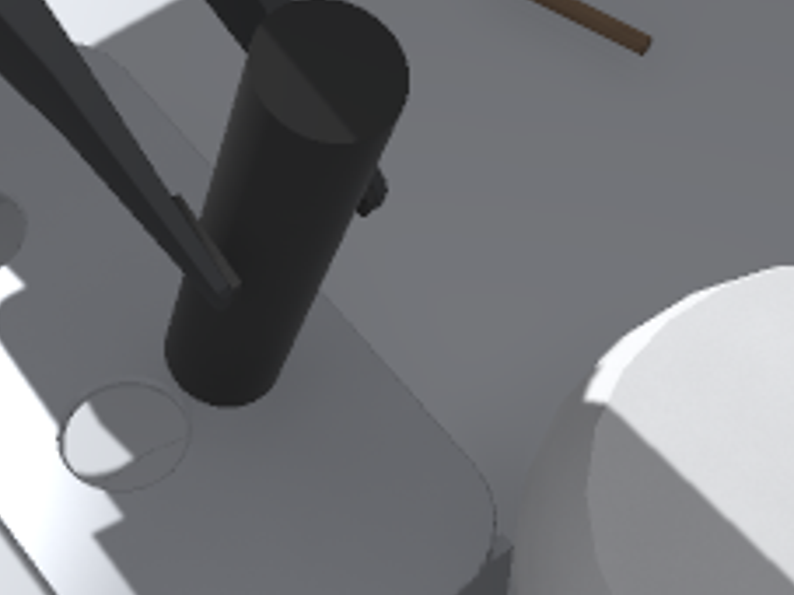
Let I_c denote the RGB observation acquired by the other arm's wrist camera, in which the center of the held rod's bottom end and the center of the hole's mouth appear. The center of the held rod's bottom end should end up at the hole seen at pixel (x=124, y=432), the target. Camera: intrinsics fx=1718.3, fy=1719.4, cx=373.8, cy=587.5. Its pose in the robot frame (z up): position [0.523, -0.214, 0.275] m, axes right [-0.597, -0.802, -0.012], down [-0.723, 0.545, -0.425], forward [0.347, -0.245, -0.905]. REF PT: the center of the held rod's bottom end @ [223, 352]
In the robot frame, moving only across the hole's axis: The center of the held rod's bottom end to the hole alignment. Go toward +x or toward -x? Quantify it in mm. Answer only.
1.2 mm -x
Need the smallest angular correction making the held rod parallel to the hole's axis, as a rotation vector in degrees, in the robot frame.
[-6, 16, 0]
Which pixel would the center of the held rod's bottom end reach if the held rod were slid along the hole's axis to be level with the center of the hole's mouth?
[225, 361]
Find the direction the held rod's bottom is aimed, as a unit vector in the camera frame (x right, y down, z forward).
[-0.23, 0.27, 0.93]
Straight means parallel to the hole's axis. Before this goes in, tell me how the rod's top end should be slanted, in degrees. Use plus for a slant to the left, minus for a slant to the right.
+12°
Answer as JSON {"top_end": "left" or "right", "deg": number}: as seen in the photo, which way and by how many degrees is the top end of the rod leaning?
{"top_end": "right", "deg": 12}
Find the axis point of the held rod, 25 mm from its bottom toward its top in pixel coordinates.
[248, 286]
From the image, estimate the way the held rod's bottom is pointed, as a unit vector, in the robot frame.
[0.27, 0.10, -0.96]
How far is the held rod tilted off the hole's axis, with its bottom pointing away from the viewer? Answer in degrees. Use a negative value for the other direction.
12
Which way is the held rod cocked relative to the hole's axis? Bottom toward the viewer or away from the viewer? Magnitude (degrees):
12° away
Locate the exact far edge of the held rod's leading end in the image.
[213, 297]
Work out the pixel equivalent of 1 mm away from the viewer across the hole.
5.2
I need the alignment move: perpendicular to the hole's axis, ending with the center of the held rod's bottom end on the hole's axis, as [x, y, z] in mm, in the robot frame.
[-1.2, 21.0, 0.0]
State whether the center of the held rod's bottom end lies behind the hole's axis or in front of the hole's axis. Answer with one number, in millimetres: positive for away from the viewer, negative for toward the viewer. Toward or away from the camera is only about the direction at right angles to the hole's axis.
9.4
